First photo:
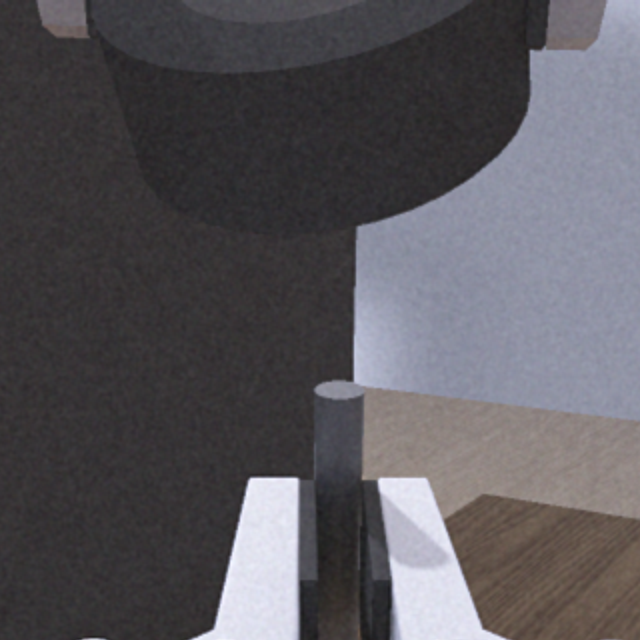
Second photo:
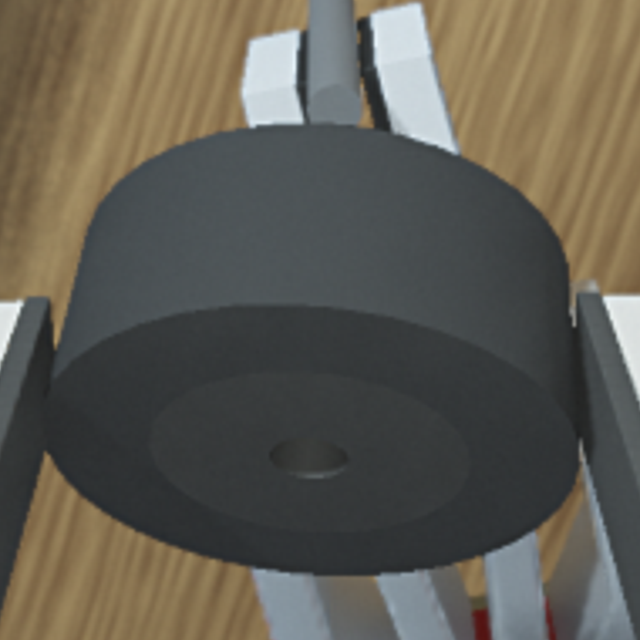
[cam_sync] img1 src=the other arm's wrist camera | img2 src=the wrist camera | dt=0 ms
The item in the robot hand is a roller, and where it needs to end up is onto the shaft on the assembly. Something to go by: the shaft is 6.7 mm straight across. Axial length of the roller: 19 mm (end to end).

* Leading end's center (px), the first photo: (330, 118)
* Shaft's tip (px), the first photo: (339, 389)
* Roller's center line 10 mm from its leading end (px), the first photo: (316, 37)
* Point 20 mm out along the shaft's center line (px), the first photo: (342, 238)
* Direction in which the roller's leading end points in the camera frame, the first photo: [0.17, 0.62, 0.76]
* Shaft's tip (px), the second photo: (335, 110)
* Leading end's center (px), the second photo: (326, 277)
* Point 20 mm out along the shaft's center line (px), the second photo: (337, 190)
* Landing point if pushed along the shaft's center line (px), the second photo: (324, 122)
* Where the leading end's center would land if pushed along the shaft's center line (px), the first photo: (327, 393)
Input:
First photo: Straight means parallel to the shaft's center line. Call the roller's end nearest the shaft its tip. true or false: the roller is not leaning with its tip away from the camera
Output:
false
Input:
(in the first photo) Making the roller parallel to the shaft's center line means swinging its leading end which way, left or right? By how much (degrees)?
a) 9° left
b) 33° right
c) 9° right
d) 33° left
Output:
a
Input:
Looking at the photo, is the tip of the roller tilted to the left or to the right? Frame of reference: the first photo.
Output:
To the right.
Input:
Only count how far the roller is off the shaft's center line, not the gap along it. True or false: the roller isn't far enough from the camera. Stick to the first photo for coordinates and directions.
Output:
True
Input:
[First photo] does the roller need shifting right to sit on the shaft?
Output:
yes
